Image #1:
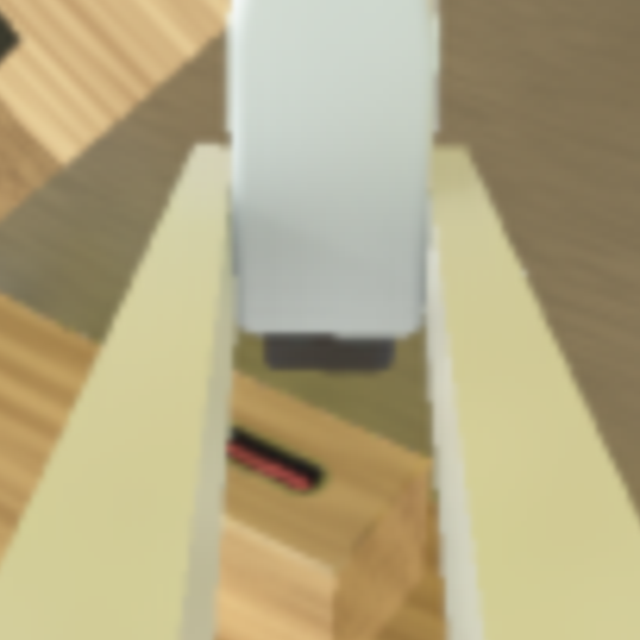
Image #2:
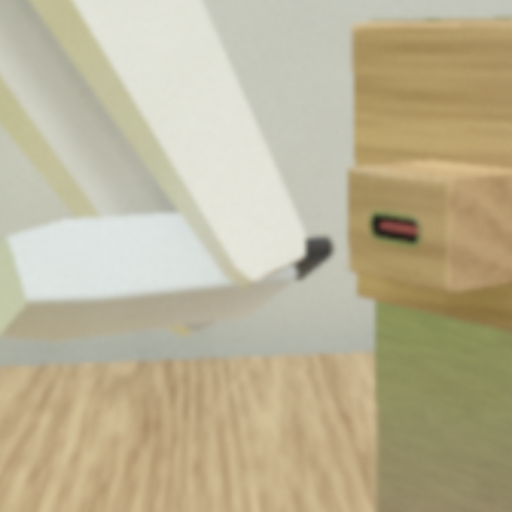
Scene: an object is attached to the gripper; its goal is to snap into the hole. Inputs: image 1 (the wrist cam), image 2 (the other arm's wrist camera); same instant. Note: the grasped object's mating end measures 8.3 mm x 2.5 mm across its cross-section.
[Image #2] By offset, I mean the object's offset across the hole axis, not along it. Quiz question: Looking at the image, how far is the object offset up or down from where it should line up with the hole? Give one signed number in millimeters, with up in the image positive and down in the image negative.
-2 mm
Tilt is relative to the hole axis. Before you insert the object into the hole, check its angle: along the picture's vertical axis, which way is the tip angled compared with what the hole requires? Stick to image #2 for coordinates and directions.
Down
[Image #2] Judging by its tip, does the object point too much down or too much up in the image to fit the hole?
down
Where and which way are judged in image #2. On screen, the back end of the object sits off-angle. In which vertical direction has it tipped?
Up
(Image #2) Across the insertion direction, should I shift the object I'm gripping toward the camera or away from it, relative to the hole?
I should shift it toward the camera.
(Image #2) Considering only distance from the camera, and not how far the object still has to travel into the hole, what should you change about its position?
Move it closer to the camera
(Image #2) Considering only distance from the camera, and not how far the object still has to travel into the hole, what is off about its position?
It is too far from the camera
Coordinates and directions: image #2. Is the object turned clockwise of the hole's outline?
No.
